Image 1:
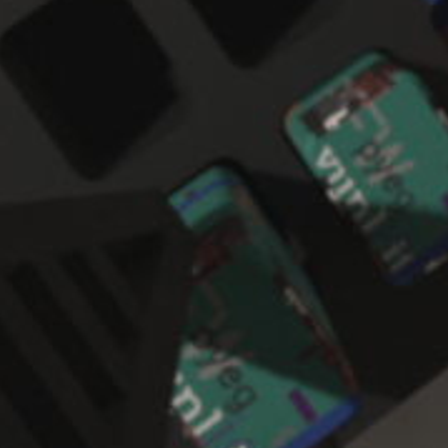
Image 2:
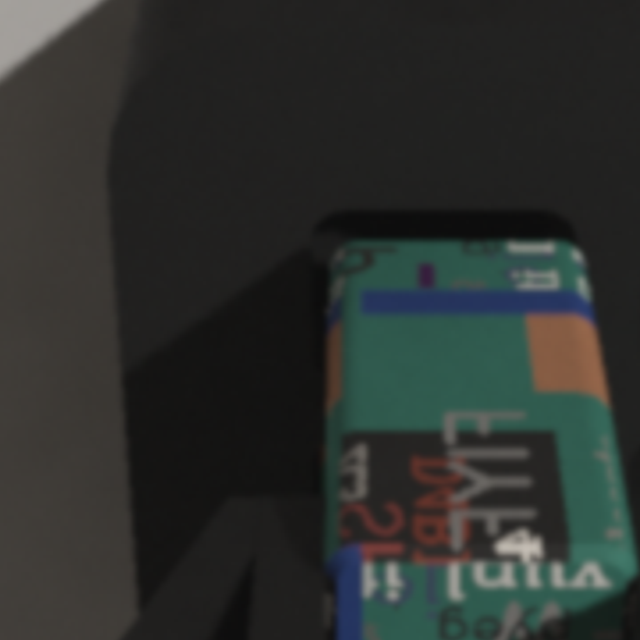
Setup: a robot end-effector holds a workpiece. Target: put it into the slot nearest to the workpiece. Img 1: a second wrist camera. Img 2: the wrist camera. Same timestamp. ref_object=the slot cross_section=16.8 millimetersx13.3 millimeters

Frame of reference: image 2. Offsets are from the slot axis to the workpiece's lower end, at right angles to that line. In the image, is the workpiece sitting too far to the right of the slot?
Yes

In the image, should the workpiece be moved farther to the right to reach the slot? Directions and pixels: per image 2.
No

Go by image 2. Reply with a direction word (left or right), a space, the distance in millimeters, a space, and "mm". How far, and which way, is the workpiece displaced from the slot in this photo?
right 0.8 mm
